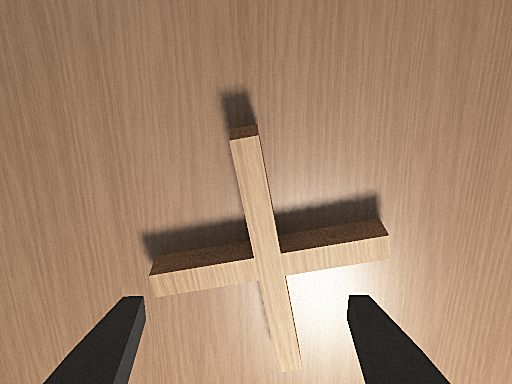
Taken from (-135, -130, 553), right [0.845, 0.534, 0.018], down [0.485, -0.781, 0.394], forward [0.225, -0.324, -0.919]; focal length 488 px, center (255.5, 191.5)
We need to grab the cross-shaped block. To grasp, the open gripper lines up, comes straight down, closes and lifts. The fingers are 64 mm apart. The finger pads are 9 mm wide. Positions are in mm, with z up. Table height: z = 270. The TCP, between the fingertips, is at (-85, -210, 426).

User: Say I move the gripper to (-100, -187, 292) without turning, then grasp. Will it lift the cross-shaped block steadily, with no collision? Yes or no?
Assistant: No

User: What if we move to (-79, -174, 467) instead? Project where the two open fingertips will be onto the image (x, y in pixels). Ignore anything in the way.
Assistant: (209, 317) and (503, 315)

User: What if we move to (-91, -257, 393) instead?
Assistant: (93, 334) and (250, 333)
